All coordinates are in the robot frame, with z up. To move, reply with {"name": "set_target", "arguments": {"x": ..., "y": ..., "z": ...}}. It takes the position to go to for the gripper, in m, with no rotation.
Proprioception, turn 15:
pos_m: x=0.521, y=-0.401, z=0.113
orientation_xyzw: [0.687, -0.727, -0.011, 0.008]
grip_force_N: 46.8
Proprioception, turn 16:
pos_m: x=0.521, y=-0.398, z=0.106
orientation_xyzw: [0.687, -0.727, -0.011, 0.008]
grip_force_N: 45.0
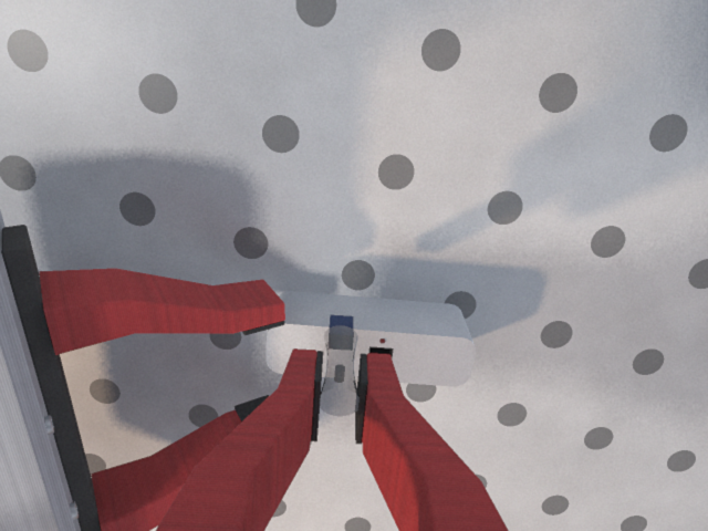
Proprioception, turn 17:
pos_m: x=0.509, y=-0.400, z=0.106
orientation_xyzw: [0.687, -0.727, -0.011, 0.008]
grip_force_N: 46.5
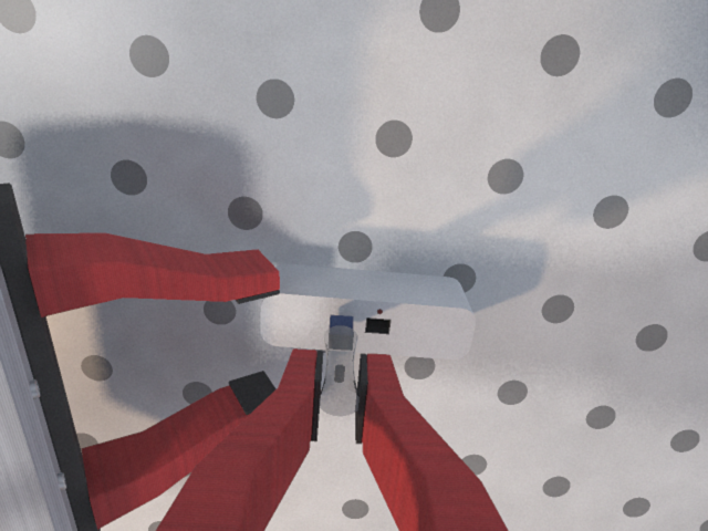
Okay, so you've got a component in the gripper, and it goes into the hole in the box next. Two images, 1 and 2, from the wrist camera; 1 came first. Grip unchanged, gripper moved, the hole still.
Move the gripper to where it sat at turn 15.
{"name": "set_target", "arguments": {"x": 0.521, "y": -0.401, "z": 0.113}}

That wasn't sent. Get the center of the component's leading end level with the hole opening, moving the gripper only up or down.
{"name": "set_target", "arguments": {"x": 0.509, "y": -0.400, "z": 0.104}}
